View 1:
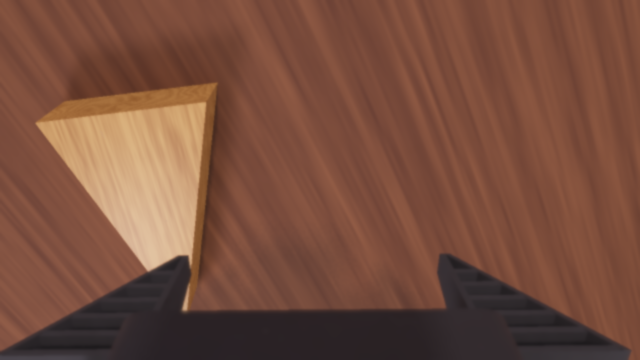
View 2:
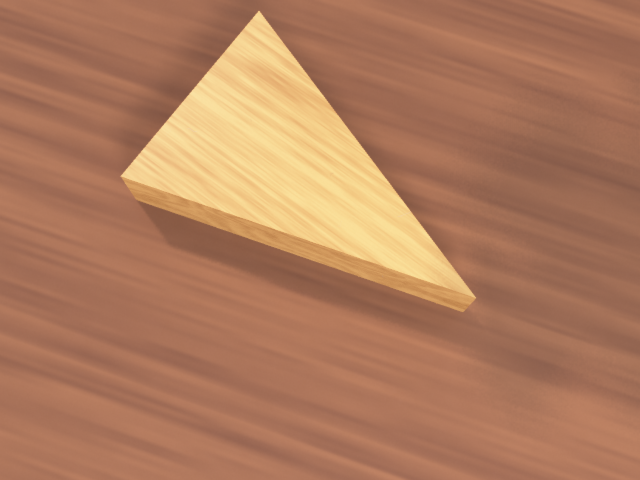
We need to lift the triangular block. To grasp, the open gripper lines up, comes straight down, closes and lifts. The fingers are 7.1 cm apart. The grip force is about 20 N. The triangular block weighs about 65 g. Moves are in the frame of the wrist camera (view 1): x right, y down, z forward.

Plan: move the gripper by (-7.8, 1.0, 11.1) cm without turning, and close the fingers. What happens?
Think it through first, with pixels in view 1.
Open fingertips: (92, 248) and (233, 247)
Their height above the table: 1.1 cm
Way in: clear.
The fingers overlap it by 1.7 cm from their tips.
Width at the pads: 2.3 cm
Once gripped, the pads press on it about 20° from head-on.
Weight: about 65 g
Center of mass: (154, 178), 4.1 cm horizontally from the middle of where it's gripped
The pads can hold that.
Answer: It's held firmly, and lifts cleanly.
